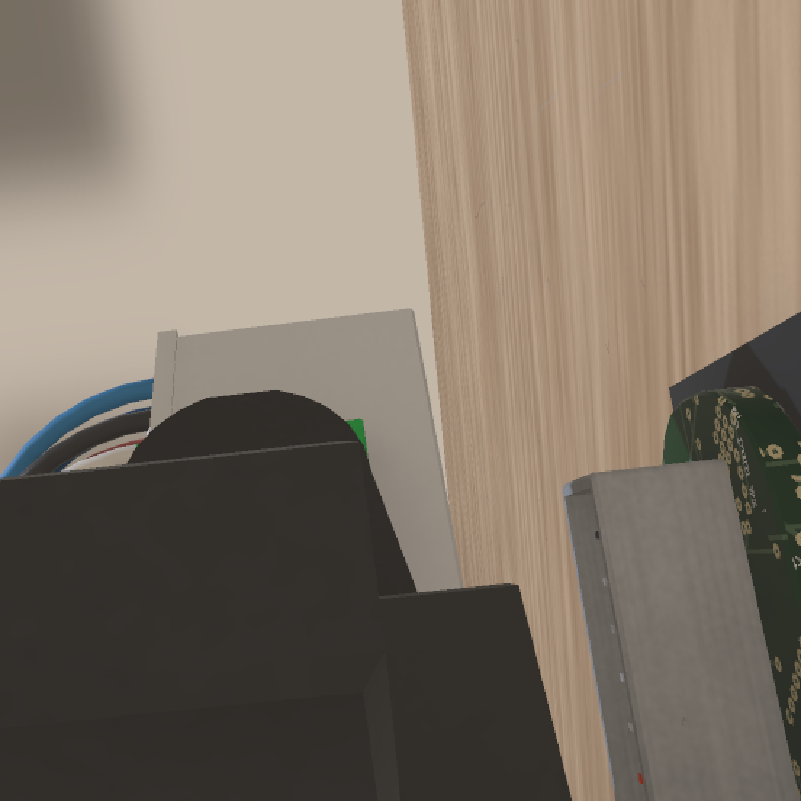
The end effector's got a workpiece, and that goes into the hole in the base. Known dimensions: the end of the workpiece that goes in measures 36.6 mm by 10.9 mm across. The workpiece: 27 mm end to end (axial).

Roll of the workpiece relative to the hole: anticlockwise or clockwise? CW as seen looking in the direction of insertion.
Anticlockwise
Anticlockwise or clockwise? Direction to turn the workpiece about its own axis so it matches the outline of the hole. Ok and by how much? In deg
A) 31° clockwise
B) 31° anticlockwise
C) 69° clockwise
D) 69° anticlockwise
A
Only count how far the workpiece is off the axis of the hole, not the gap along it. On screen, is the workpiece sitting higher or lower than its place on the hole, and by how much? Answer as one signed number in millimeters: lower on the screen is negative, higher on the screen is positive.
+20 mm
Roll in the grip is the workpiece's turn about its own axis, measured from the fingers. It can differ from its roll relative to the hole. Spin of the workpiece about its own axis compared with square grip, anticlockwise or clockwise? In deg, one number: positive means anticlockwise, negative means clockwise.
-2
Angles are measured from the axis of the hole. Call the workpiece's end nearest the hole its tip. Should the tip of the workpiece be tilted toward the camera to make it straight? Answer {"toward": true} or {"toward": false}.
{"toward": false}
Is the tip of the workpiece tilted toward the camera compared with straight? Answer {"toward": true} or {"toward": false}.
{"toward": true}
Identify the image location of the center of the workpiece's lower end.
[441, 487]
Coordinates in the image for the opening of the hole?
[614, 707]
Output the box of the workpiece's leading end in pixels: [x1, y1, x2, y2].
[413, 307, 476, 709]
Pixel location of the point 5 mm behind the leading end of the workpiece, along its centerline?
[387, 493]
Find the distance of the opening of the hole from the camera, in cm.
10.2 cm
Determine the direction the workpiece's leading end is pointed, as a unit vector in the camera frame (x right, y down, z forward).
[0.99, -0.12, -0.07]
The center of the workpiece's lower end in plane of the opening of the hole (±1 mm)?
No
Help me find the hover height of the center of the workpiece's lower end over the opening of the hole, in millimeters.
13 mm
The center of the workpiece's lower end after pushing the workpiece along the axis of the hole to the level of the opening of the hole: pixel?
[578, 473]
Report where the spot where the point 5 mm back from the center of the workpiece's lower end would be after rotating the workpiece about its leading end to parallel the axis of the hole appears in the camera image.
[387, 493]
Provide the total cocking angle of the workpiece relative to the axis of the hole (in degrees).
2°
